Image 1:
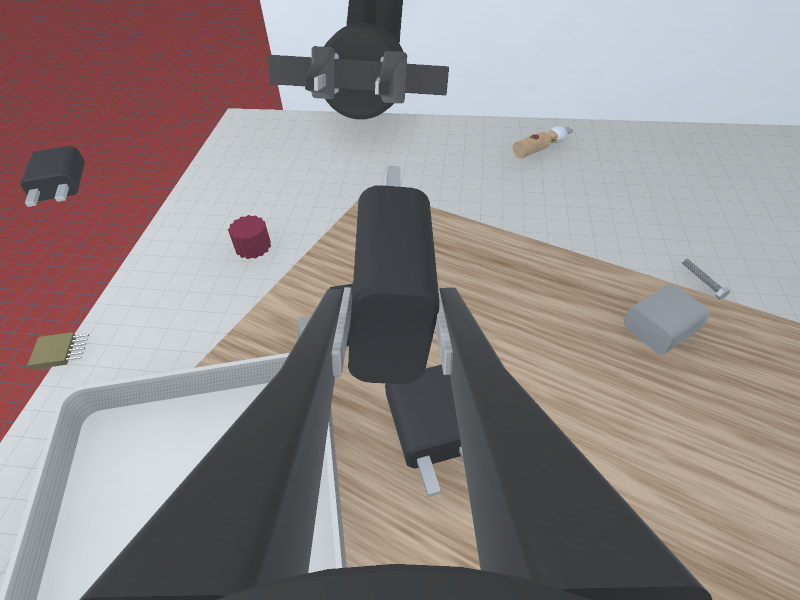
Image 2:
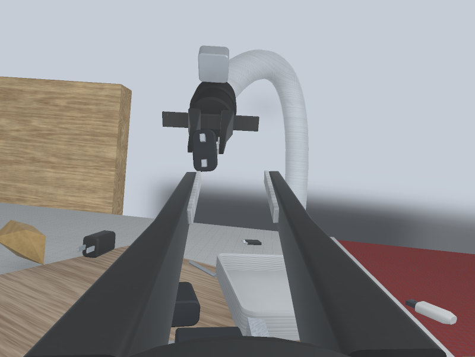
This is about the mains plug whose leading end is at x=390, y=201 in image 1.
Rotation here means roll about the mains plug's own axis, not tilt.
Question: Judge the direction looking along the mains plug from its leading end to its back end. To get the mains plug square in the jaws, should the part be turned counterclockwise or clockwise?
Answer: Clockwise
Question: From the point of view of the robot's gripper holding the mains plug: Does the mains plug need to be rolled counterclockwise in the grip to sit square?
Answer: Yes
